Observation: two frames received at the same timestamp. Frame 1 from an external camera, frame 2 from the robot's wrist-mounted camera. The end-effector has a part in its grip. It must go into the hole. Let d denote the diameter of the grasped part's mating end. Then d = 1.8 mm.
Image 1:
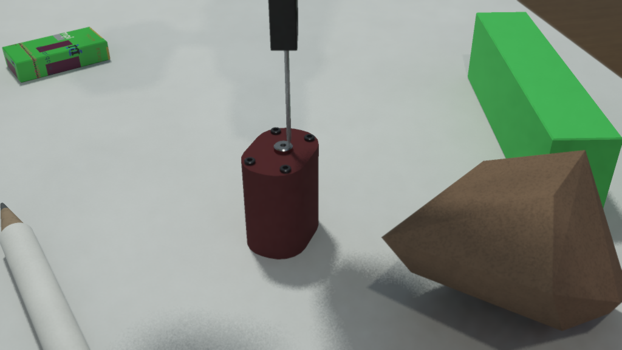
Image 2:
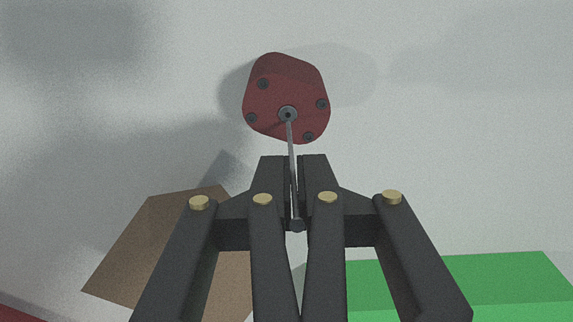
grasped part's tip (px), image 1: (289, 144)
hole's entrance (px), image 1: (283, 145)
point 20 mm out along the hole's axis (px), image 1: (281, 100)
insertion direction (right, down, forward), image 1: [0.00, 0.83, 0.56]
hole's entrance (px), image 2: (287, 115)
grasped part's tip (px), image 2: (288, 120)
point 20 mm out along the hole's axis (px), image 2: (288, 134)
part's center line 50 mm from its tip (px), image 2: (293, 179)
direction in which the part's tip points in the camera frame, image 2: [-0.03, -0.44, 0.90]
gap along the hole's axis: 0.2 mm
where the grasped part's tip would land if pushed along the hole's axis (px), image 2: (288, 120)
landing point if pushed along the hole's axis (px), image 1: (289, 145)

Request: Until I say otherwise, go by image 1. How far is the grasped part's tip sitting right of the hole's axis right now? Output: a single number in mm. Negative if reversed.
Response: 2.3
